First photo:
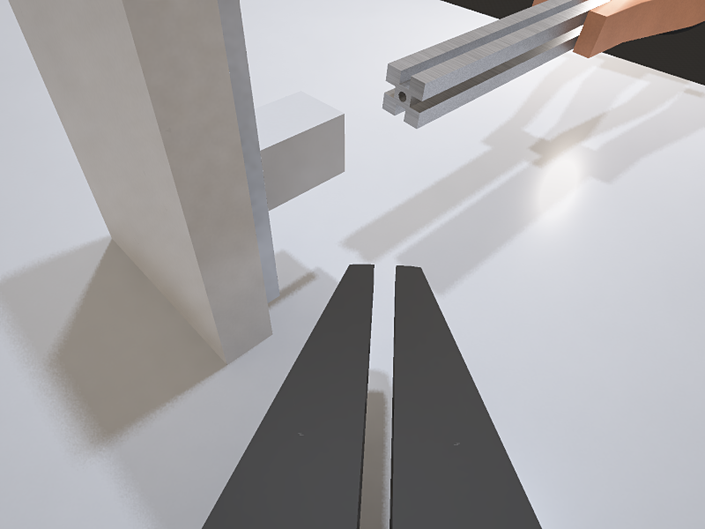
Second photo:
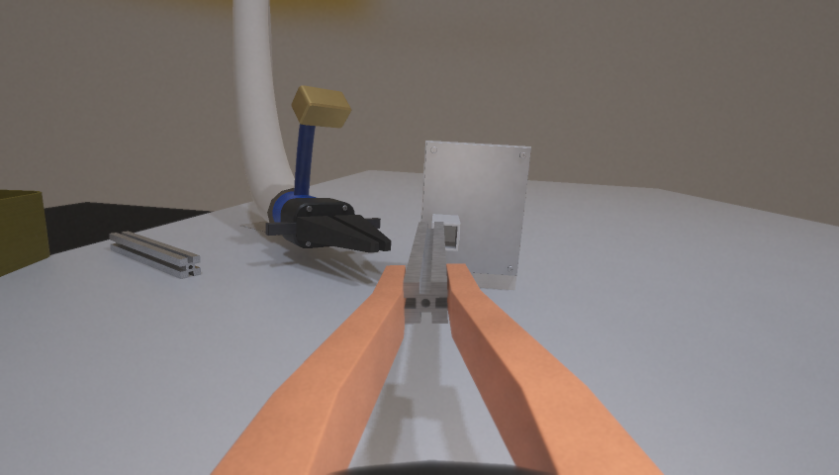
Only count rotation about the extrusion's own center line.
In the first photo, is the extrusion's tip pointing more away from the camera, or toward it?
Toward
